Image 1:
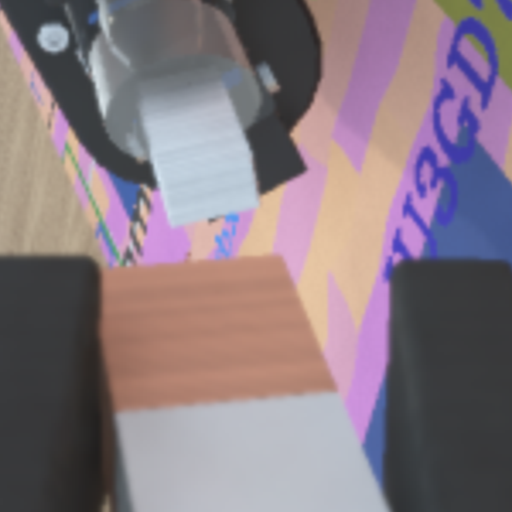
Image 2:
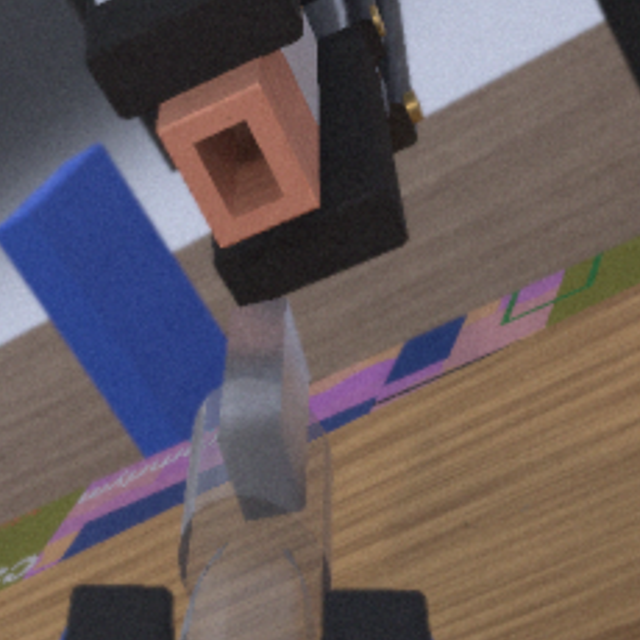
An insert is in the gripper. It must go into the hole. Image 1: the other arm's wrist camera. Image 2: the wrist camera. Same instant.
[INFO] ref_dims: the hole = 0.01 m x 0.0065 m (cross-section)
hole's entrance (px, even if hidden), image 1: [185, 325]
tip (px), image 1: [211, 193]
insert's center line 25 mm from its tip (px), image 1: [176, 89]
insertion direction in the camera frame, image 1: [0.18, 0.30, -0.94]
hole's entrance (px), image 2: [239, 170]
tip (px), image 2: [271, 339]
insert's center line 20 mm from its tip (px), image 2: [263, 458]
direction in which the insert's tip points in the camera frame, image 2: [0.06, -0.68, 0.73]
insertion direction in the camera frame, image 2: [0.04, -0.67, 0.74]
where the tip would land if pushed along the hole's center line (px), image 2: [274, 214]
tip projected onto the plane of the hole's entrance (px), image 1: [262, 333]
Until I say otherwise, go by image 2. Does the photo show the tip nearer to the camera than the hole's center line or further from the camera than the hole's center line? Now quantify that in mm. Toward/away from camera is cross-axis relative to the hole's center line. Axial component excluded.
5 mm further
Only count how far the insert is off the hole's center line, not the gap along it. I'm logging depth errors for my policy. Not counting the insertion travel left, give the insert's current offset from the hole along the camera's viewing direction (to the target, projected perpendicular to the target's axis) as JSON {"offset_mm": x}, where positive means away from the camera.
{"offset_mm": 5}
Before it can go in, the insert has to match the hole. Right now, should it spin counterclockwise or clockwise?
counterclockwise
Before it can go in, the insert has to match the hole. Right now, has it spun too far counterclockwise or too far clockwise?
clockwise
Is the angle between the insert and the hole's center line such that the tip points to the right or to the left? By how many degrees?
1° right
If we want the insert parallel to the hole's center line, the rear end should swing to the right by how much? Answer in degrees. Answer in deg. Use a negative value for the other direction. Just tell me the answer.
1
